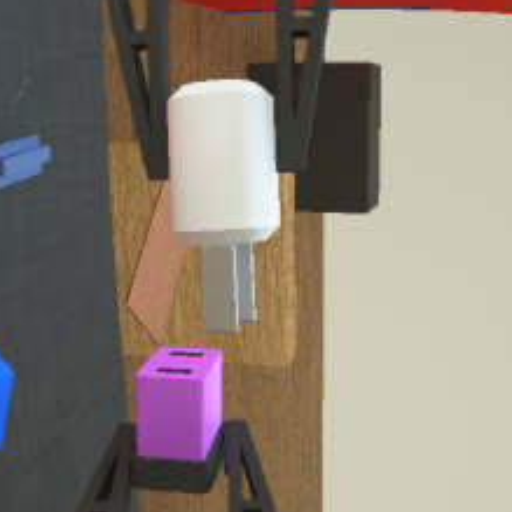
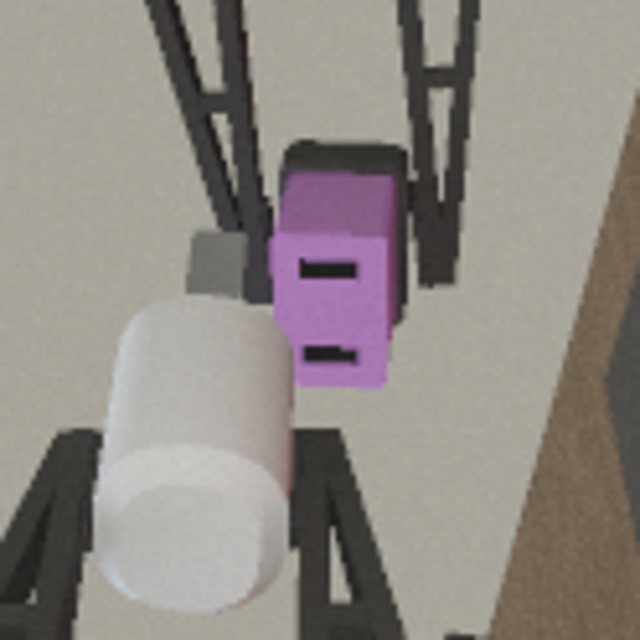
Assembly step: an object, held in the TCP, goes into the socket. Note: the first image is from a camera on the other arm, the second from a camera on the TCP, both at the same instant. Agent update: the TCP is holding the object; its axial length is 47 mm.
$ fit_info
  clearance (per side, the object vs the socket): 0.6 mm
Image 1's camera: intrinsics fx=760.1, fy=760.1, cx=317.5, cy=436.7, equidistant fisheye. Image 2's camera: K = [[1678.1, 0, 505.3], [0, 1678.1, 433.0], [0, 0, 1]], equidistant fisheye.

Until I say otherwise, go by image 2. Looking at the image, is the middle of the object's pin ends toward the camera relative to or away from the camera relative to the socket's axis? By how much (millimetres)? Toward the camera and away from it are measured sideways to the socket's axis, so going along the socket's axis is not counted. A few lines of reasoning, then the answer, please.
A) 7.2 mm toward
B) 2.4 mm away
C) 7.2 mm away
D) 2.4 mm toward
Image 2: tip at [215, 279], socket at [329, 313]
Image 1: tip at [231, 326], socket at [180, 362]
Let g be the gap along the axis, d the offset away from image 2's camera, and s the offset to the right in image 2
s ≈ -14.7 mm
In image 2 it looks -1.4 mm out along the axis: 0.51 g + 0.86 d + 0.06 s = -1.4
In image 1 it looks 6.9 mm out along the axis: 0.96 g + 0.26 d + 0.13 s = 6.9
Solving: g = 11.1 mm, d = -7.2 mm
Final answer: A

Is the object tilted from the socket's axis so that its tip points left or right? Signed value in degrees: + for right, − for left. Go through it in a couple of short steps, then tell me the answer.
Tip at [215, 279]
30 mm back along its center line: [198, 439]
If it were straight, that would be at [172, 419]
The difference has a component of 30.1 px right
At about 9.48 px/mm, that's 30.1 / 9.48 = 3.2 mm
Its back end leans asin(3.2 / 30) = 6° that way, so its tip points left
Final answer: -6

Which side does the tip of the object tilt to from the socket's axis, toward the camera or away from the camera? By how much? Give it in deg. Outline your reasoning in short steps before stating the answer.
Tip at [215, 279]
30 mm back along its center line: [198, 439]
If it were straight, that would be at [172, 419]
The difference has a component of 14.0 px away from the camera
At about 7.74 px/mm, that's 14.0 / 7.74 = 1.8 mm
Its back end leans asin(1.8 / 30) = 3° that way, so its tip points toward the camera
Final answer: toward, 3°
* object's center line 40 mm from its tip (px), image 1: [222, 122]
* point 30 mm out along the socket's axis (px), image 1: [181, 223]
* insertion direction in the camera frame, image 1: [-0.06, 0.92, 0.38]
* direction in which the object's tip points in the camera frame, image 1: [0.03, 0.95, 0.30]
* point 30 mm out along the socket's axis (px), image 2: [304, 447]
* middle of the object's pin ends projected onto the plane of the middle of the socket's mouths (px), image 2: [229, 236]
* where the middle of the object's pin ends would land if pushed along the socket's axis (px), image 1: [230, 380]

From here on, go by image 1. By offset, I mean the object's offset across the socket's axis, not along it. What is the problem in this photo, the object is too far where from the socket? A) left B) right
B
